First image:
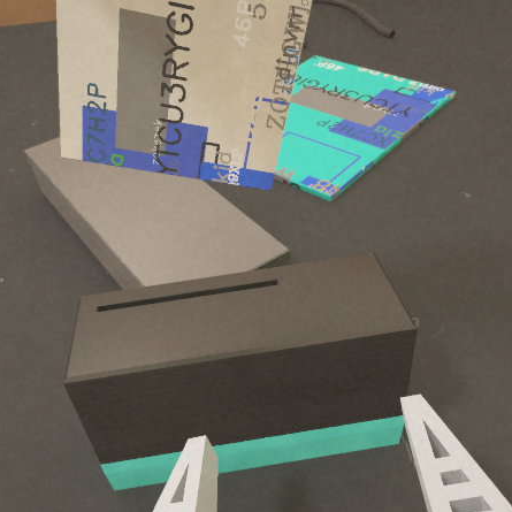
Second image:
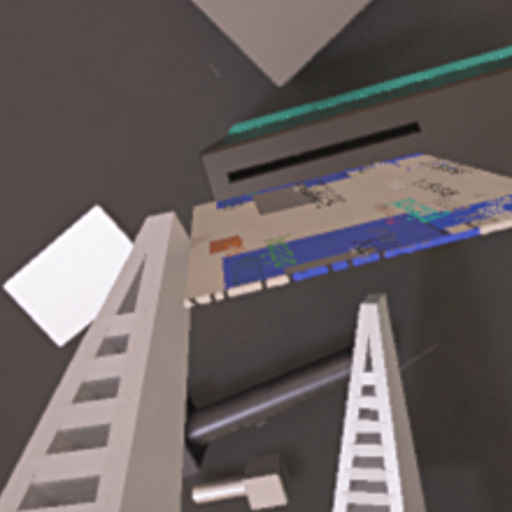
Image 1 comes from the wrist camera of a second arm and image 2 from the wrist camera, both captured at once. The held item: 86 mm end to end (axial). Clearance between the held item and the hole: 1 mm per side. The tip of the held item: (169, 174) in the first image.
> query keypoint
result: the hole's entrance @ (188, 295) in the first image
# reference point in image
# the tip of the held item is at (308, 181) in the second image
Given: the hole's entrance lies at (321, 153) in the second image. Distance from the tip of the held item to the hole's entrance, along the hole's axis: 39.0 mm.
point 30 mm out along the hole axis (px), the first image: (169, 206)
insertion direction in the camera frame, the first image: [0.09, 0.74, 0.66]
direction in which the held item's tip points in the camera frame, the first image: [-0.19, 0.77, 0.61]
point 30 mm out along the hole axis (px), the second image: (306, 174)
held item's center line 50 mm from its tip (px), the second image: (344, 212)
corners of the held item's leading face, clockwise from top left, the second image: (200, 205), (413, 154), (414, 158), (200, 209)
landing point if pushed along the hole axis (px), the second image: (328, 152)
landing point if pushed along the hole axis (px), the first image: (193, 294)
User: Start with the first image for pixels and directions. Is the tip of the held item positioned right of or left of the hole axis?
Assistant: right
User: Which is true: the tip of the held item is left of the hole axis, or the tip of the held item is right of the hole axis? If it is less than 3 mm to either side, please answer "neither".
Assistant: neither
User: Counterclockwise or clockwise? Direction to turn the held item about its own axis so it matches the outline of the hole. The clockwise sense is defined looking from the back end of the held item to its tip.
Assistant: counterclockwise
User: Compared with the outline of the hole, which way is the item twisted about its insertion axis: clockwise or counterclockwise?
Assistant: It's twisted clockwise.
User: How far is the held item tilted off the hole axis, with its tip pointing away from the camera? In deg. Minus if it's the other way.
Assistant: 0
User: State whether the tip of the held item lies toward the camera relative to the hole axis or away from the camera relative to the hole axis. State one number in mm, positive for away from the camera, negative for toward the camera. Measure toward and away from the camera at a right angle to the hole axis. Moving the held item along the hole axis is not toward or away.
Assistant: -1
